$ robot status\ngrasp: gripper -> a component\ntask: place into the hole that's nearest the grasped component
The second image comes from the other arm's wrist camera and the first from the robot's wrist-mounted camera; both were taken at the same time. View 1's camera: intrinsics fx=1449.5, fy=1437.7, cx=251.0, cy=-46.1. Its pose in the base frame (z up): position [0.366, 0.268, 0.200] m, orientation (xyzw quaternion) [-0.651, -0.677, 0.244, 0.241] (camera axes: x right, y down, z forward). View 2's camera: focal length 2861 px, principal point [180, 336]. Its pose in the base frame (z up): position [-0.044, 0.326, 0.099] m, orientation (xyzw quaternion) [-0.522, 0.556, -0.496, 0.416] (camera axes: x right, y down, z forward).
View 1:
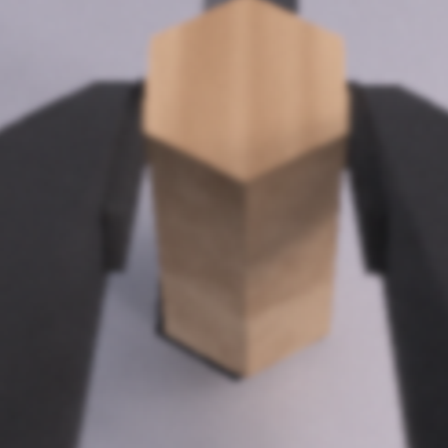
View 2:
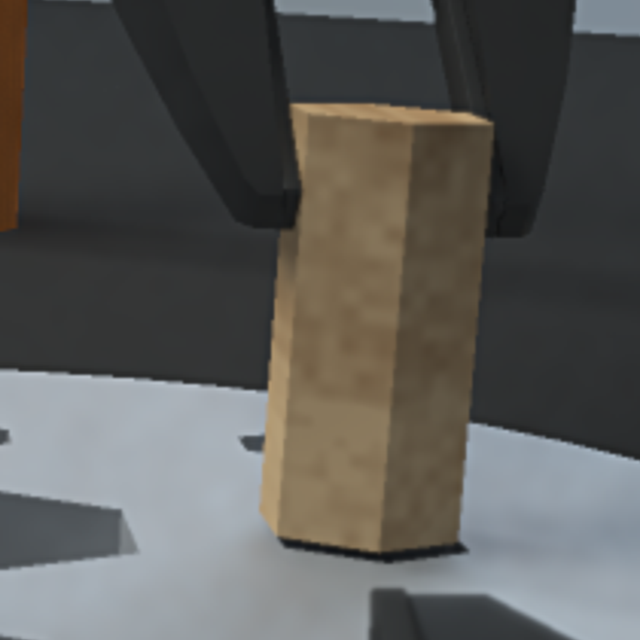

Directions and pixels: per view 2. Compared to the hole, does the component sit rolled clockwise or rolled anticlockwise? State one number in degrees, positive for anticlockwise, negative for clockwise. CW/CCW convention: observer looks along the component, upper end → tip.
+1
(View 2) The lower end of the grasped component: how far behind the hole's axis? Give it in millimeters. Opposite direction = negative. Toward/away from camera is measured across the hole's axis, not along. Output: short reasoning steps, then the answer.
View 2: tip at [357, 527], hole at [367, 537]
View 1: tip at [248, 290], hole at [239, 293]
Let g be the gap along the axis, d the offset away from view 2's camera, and s the offset to the right in view 2
s ≈ -1.3 mm
In view 2 it looks 1.1 mm out along the axis: 0.97 g + 0.23 d = 1.1
In view 1 it looks 0.4 mm out along the axis: 0.45 g - 0.87 d + 0.2 s = 0.4
Solving: g = 1.2 mm, d = -0.2 mm
Final answer: -0.2
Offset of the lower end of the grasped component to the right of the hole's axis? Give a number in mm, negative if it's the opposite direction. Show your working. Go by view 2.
Tip at [357, 527], hole at [367, 537]
Gap along the axis ≈ 1.2 mm
Pushed straight in, it lands at [356, 536]
Its miss has a component of 10.9 px to the left
Scale that way ≈ 8.6 px/mm
Offset = 10.9 / 8.6 = 1.3 mm
Final answer: -1.3
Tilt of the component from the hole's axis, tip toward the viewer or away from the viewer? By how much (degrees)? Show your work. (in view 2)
If it were straight, the component would be seen about 77° from end-on
It's seen about 77° from end-on
Its upper end leans 77 - 77 = 0°
Final answer: 0°
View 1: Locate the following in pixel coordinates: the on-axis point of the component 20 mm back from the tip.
[247, 215]
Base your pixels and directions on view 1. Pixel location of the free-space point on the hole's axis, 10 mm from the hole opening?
[239, 257]
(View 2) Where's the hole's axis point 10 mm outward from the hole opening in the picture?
[373, 453]
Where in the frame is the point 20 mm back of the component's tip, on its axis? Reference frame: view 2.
[371, 358]
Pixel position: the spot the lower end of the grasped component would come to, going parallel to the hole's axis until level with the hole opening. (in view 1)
[248, 294]
